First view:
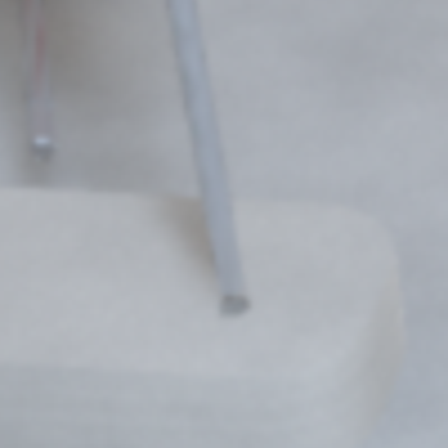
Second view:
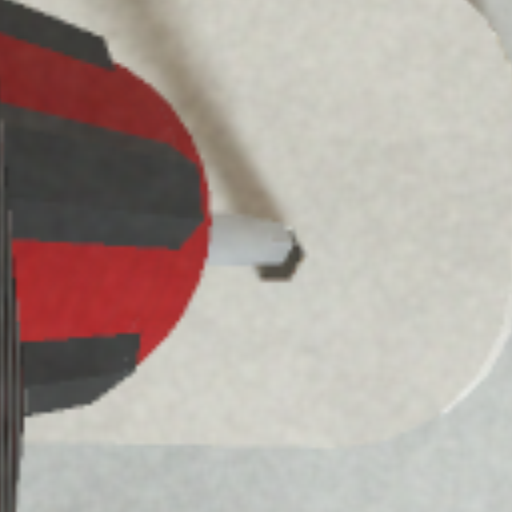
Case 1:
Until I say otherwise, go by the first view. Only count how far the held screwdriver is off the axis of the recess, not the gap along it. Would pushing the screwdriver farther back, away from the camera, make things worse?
Yes
